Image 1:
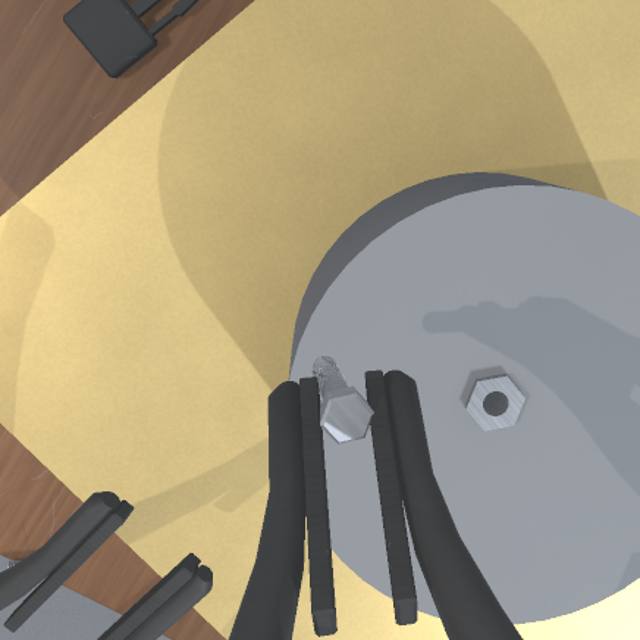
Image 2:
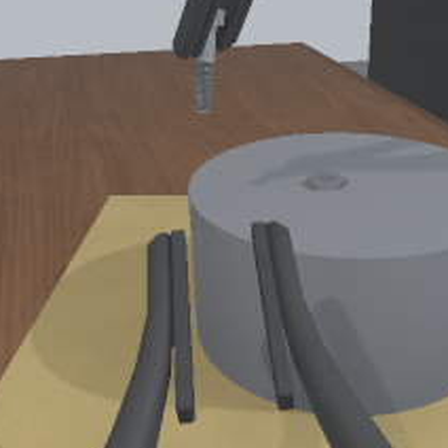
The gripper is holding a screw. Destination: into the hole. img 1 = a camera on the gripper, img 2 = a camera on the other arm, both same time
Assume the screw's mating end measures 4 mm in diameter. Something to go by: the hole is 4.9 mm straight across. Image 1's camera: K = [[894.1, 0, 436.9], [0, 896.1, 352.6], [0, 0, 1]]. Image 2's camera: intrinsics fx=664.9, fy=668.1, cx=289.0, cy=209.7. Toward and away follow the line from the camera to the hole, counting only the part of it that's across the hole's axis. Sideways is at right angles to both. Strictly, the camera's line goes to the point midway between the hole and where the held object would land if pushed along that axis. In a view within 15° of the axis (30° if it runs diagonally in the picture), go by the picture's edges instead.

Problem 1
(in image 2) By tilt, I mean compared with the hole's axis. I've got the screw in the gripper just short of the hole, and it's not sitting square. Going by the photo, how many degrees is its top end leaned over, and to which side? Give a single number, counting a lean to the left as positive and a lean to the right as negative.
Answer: -5.7°
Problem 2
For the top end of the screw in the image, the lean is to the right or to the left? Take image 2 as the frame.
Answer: right
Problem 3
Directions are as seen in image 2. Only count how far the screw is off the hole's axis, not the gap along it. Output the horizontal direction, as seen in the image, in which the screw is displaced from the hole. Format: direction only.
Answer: left
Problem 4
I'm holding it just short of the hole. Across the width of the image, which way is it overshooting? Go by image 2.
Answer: To the left.
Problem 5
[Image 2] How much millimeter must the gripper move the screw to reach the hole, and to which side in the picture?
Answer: 31.0 mm to the right
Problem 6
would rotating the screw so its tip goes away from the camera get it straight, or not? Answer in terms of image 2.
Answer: yes
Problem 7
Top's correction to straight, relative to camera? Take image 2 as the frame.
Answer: 4.1° toward the camera.
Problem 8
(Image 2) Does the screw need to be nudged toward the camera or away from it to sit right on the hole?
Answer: Away from it
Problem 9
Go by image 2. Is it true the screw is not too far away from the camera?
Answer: Yes
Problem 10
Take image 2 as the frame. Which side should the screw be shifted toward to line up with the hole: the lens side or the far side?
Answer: the far side
